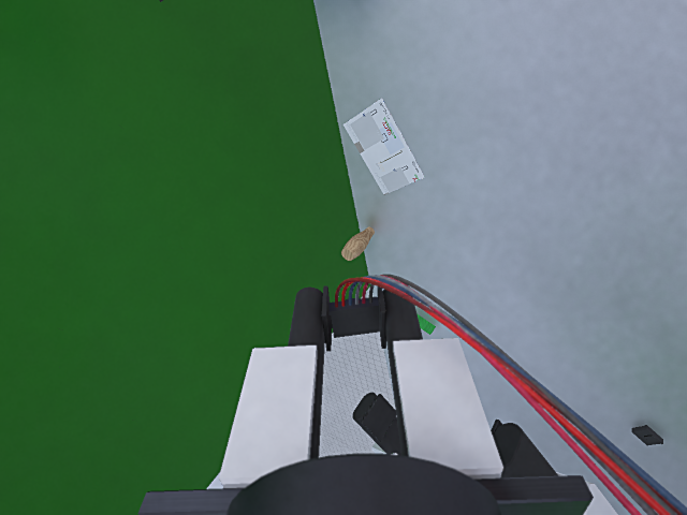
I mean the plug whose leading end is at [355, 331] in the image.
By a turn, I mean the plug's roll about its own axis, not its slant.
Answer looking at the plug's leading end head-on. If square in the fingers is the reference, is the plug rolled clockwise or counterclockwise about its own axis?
clockwise
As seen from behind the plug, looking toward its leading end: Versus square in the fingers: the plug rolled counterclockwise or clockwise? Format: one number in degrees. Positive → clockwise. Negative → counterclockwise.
-6
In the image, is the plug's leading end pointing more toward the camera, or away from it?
away
